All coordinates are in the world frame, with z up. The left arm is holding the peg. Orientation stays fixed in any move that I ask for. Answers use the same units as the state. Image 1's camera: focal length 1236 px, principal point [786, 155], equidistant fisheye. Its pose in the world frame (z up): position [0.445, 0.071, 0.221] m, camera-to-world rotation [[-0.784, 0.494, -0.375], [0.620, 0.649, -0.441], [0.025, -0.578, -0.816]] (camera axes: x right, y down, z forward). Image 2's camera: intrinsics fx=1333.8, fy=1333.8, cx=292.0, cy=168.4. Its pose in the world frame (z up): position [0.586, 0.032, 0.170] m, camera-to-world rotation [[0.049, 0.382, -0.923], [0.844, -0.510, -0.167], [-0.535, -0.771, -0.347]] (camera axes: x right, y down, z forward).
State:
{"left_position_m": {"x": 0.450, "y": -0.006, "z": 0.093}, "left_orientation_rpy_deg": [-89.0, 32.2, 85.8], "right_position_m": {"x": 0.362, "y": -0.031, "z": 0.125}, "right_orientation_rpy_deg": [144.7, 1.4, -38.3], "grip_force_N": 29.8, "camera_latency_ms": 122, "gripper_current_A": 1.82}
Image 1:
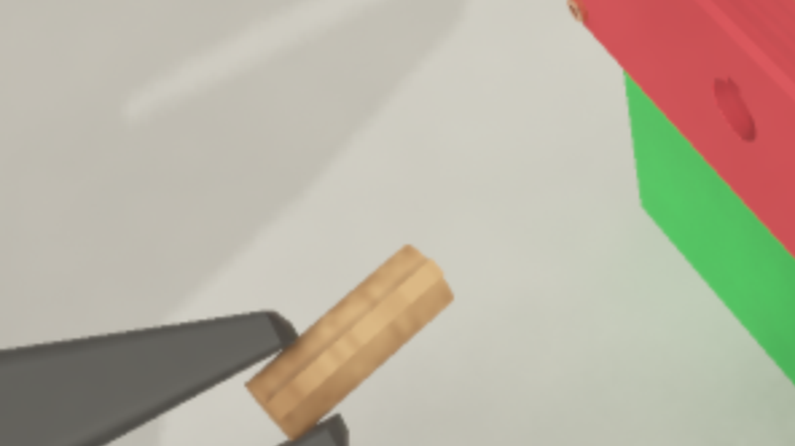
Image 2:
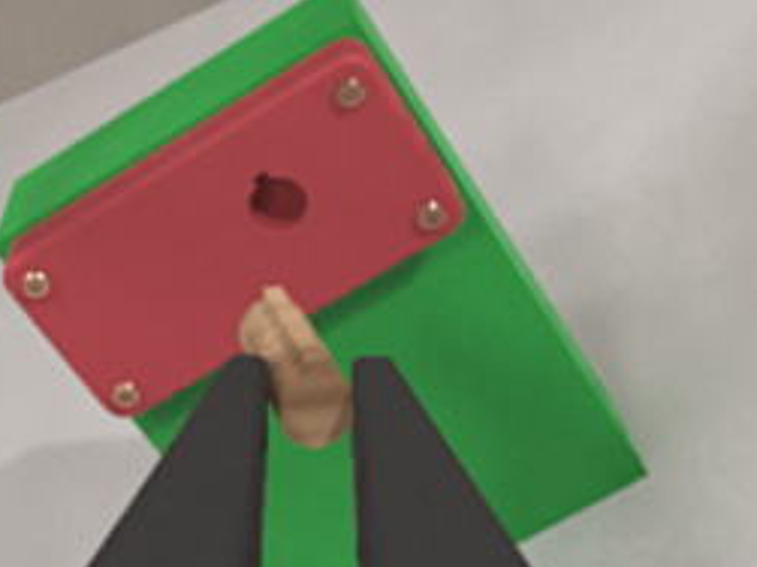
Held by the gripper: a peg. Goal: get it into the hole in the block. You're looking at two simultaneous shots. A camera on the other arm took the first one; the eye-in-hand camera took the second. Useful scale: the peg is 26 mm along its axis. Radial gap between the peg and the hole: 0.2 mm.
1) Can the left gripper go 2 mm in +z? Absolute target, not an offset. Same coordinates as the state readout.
{"x": 0.450, "y": -0.006, "z": 0.095}

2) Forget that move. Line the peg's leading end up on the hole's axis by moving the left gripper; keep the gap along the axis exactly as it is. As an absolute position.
{"x": 0.450, "y": -0.005, "z": 0.090}
